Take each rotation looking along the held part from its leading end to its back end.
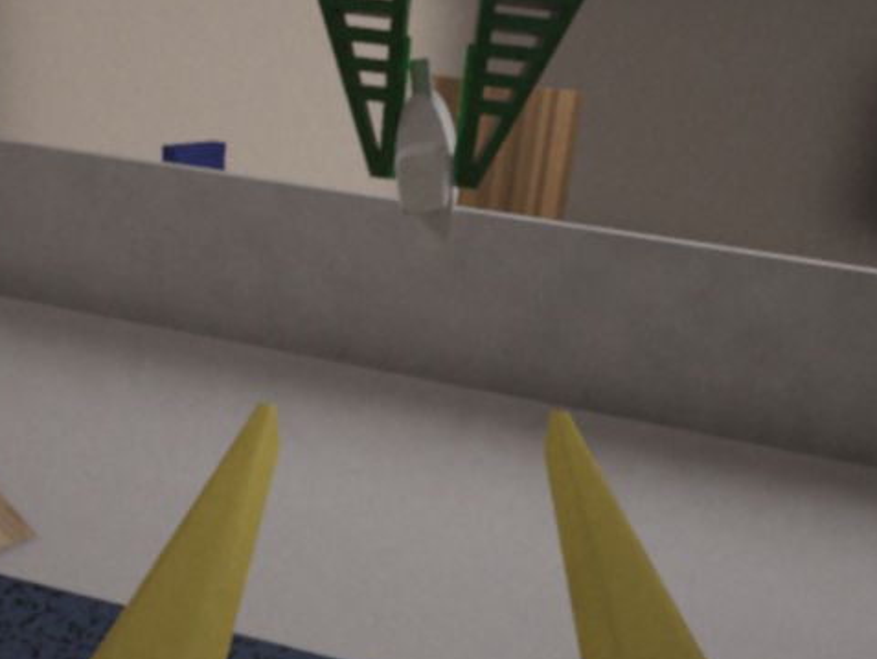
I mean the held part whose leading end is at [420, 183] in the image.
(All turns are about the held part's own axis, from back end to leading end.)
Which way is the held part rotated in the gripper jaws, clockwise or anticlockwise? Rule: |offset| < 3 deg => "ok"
anticlockwise
